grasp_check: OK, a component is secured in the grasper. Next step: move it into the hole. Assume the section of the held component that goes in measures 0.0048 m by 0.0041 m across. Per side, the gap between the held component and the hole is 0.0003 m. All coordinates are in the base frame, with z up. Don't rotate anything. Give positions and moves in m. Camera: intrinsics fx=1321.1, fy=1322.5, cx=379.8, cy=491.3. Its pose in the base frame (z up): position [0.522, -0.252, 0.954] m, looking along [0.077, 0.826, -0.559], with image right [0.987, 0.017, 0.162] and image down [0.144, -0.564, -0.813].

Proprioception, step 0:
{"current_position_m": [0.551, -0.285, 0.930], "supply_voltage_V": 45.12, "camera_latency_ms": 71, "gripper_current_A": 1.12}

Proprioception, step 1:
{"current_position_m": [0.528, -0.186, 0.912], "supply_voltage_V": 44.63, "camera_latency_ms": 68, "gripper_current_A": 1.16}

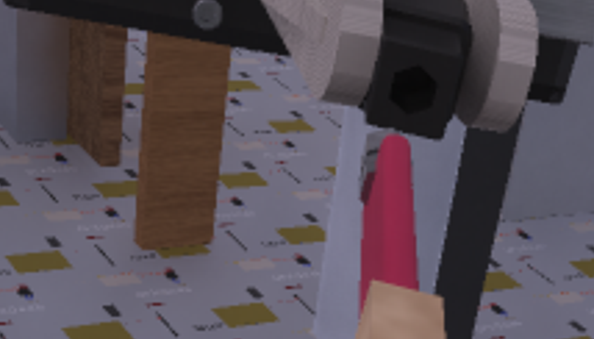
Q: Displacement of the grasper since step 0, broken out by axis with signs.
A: [-0.023, 0.099, -0.018]

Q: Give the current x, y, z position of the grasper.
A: [0.528, -0.186, 0.912]

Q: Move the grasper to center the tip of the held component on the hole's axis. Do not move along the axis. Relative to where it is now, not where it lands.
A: [0.003, 0.000, 0.000]

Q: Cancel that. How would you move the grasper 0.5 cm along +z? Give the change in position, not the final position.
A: [0.000, 0.000, 0.005]
